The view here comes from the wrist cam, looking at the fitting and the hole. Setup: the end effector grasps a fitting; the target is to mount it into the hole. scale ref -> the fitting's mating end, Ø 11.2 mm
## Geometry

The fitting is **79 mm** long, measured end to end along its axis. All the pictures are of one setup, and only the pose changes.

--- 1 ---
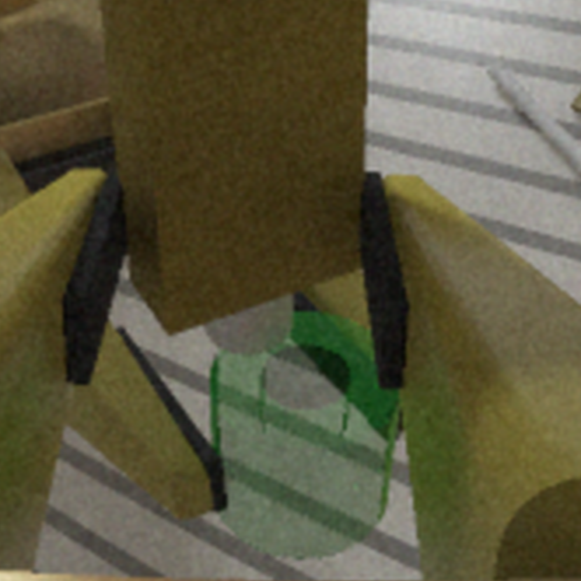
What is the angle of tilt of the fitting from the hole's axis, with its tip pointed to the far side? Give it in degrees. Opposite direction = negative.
-3
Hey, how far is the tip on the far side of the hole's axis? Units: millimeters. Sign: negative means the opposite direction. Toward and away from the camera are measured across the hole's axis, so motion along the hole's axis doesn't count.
-1.4
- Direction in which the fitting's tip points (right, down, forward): [0.03, 0.80, 0.60]

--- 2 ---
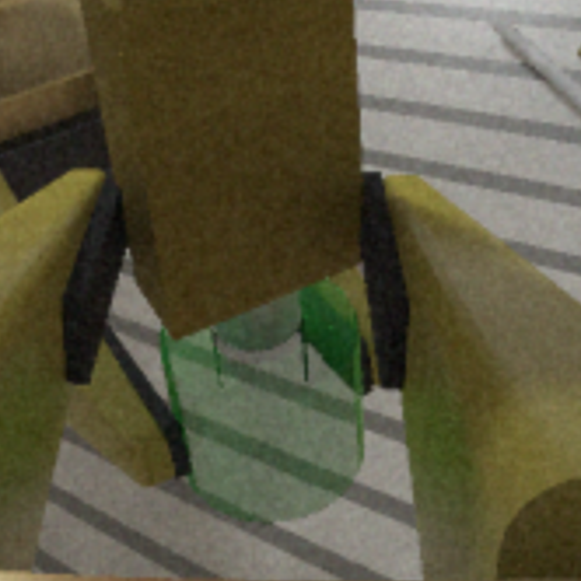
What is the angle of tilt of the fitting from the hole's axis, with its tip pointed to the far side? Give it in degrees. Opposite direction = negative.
0
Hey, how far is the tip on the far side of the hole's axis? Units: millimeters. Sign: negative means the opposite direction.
0.2
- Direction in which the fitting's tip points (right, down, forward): [0.09, 0.76, 0.65]

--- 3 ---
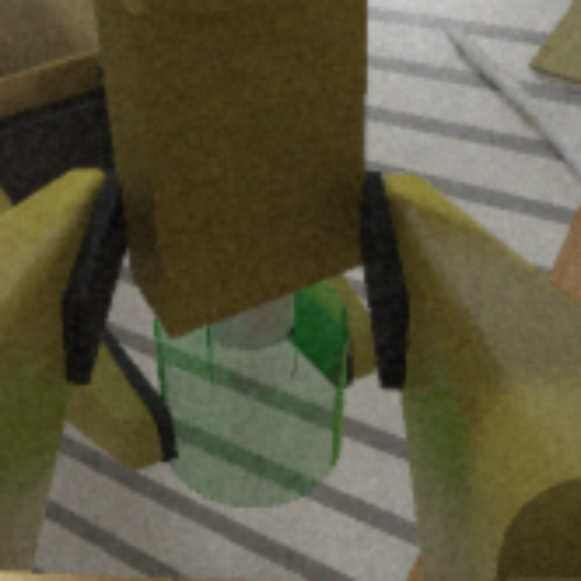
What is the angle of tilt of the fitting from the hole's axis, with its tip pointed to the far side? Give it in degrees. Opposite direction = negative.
1
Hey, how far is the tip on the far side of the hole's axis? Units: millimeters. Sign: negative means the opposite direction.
-4.2
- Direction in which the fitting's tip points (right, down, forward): [0.04, 0.75, 0.66]
